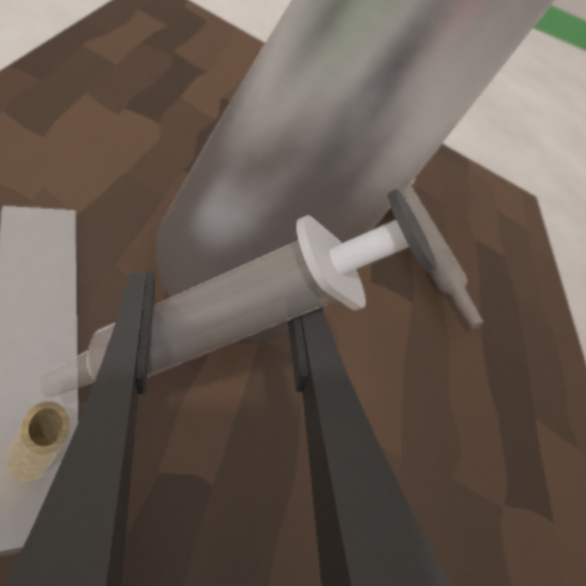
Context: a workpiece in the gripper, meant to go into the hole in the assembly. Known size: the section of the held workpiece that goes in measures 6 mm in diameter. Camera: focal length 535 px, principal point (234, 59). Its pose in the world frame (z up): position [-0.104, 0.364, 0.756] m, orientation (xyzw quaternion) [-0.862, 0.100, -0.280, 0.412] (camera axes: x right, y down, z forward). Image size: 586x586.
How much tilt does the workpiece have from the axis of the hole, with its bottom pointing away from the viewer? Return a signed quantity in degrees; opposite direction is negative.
-12
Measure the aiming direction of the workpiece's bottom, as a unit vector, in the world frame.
[-0.51, 0.20, -0.83]
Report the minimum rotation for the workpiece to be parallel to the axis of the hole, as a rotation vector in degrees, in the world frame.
[-12, -31, 0]
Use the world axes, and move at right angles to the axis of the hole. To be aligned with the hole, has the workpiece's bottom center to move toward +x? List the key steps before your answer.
Move to the right ≈ 3.4 mm, along [0.77, -0.64, 0.00]
Move away from the viewer ≈ -6.0 mm, along [0.64, 0.77, 0.00]
x: 3.4 × 0.77 + -6.0 × 0.64 = -1.2 mm
Answer: No
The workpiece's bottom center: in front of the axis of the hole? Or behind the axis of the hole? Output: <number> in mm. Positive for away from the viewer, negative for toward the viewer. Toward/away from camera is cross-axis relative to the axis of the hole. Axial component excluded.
6.0
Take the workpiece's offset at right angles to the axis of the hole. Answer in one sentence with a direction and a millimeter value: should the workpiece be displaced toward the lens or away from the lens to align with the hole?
It should be displaced 6.0 mm toward the lens.
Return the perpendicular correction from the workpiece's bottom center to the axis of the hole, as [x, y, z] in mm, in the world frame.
[-1.1, -6.8, 0.0]
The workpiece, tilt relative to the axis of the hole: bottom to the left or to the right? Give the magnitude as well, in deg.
32 deg left
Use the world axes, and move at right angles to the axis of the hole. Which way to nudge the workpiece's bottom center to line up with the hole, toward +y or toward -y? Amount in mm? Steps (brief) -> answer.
Move to the right ≈ 3.4 mm, along [0.77, -0.64, 0.00]
Move away from the viewer ≈ -6.0 mm, along [0.64, 0.77, 0.00]
y: 3.4 × -0.64 + -6.0 × 0.77 = -6.8 mm
Answer: 6.8 mm -y
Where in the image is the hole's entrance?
(45, 427)
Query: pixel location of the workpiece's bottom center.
(48, 384)
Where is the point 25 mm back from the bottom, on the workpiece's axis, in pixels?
(144, 343)
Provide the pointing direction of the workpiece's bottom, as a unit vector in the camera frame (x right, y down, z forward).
[-0.84, 0.48, 0.26]
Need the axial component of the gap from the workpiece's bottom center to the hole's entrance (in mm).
2.5
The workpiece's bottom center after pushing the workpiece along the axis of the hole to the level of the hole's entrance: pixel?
(45, 389)
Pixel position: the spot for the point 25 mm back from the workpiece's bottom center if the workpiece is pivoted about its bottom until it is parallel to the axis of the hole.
(79, 321)
